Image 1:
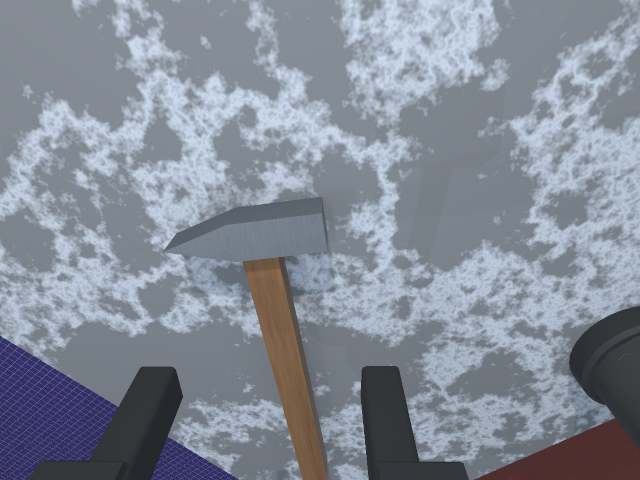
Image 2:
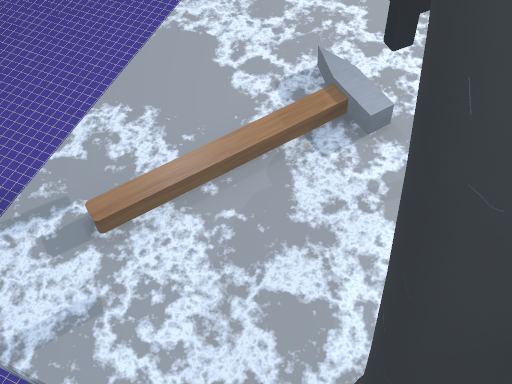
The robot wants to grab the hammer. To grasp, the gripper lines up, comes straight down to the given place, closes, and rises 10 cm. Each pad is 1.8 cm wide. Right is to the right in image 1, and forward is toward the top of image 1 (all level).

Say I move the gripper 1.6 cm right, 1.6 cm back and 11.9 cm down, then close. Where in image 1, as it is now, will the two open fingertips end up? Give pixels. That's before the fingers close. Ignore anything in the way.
(265, 259) and (368, 258)

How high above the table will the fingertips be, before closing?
0.5 cm

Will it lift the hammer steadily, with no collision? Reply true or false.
false
